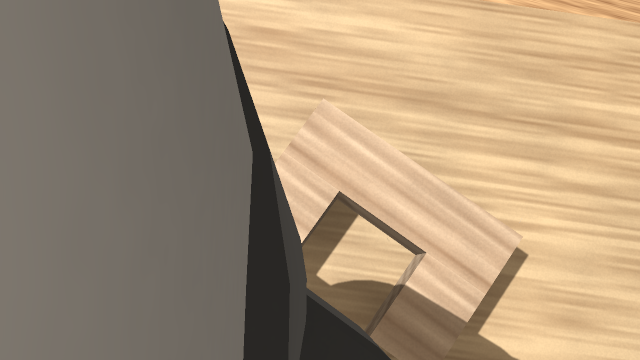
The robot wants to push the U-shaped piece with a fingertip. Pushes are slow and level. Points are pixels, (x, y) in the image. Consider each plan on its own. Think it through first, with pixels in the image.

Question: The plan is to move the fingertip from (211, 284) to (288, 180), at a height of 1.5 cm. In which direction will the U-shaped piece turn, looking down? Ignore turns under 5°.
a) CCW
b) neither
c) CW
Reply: Center of mass: (377, 227)
Looking along the push, its line passes 3.8 cm left of the center of mass.
Pushing on the left turns it clockwise.
Answer: c

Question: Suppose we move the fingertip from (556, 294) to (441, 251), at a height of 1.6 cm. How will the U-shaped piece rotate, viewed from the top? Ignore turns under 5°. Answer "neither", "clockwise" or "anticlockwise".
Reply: Center of mass: (377, 227)
Looking along the push, its line passes 0.1 cm left of the center of mass.
That leaves almost no lever to turn it.
Answer: neither

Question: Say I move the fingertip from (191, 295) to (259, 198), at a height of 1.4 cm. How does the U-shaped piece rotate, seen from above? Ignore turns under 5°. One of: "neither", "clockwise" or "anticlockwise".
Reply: Center of mass: (377, 227)
Looking along the push, its line passes 4.3 cm left of the center of mass.
Pushing on the left turns it clockwise.
Answer: clockwise

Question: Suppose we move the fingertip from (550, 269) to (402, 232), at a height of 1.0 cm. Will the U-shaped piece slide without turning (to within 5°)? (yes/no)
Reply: Center of mass: (377, 227)
Looking along the push, its line passes 0.1 cm right of the center of mass.
That leaves almost no lever to turn it.
Answer: yes

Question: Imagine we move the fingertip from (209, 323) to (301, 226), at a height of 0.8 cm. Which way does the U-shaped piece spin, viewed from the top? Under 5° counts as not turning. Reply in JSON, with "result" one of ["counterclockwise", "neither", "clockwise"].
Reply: Center of mass: (377, 227)
Looking along the push, its line passes 2.1 cm left of the center of mass.
Pushing on the left turns it clockwise.
Answer: {"result": "clockwise"}
